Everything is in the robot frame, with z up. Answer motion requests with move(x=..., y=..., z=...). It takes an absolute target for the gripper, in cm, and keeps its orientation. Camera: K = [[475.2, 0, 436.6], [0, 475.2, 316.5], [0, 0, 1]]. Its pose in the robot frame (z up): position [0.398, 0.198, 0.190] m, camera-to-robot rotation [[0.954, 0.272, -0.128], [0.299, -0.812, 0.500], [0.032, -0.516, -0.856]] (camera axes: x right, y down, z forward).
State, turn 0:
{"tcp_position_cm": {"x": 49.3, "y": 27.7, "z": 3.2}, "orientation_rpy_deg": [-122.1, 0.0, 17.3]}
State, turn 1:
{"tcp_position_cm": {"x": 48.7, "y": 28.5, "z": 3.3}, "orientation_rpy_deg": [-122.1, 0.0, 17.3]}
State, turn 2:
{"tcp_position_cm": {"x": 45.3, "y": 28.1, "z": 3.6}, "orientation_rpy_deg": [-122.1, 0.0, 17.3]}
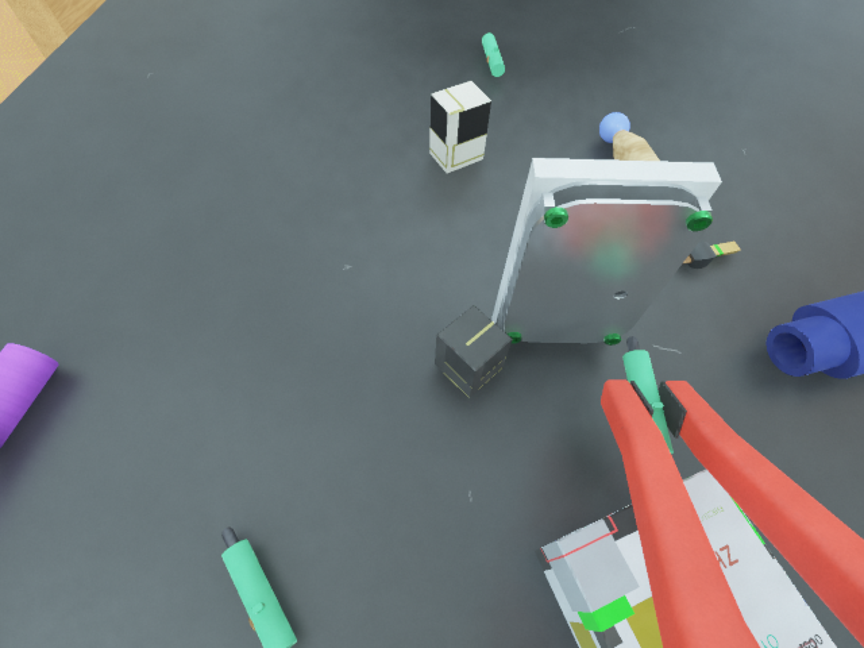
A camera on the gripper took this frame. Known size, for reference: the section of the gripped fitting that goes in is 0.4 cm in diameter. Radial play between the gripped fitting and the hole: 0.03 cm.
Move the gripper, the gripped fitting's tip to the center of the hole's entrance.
move(x=44.4, y=29.0, z=4.7)

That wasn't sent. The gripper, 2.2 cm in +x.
move(x=47.5, y=28.1, z=3.6)

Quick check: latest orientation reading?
[-122.1, 0.0, 17.3]
